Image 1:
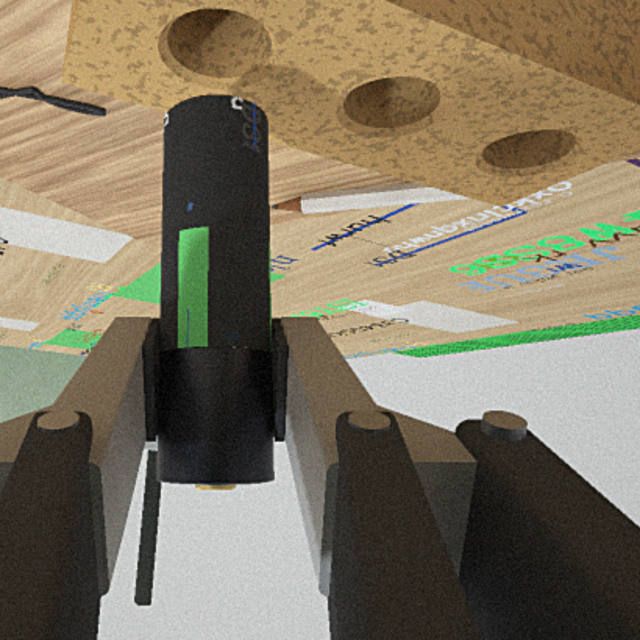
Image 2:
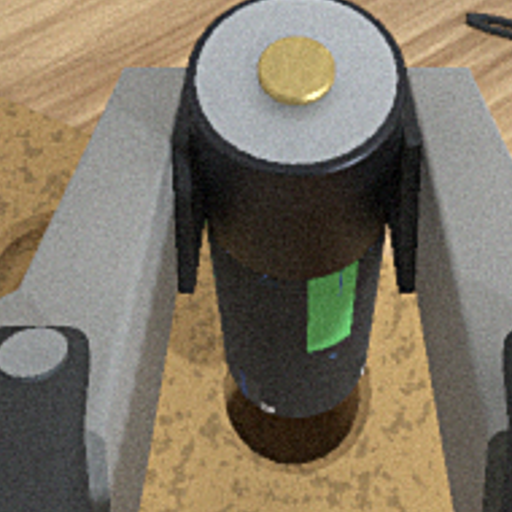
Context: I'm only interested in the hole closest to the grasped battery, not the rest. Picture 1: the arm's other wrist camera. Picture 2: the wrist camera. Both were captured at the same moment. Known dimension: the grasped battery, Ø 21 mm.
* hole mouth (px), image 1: [218, 52]
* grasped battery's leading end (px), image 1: [215, 123]
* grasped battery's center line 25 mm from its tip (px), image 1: [215, 241]
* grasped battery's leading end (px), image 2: [296, 342]
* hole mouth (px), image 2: [292, 387]
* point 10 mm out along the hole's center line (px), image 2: [297, 365]
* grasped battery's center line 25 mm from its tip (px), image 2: [296, 272]
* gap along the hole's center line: 14.6 mm
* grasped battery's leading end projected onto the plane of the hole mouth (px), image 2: [289, 375]
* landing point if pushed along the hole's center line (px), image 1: [220, 58]
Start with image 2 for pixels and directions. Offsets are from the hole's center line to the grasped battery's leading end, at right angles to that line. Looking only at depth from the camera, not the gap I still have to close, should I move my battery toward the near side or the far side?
Toward the near side.
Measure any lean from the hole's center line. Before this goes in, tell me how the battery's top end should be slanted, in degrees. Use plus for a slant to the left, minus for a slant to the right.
-4°
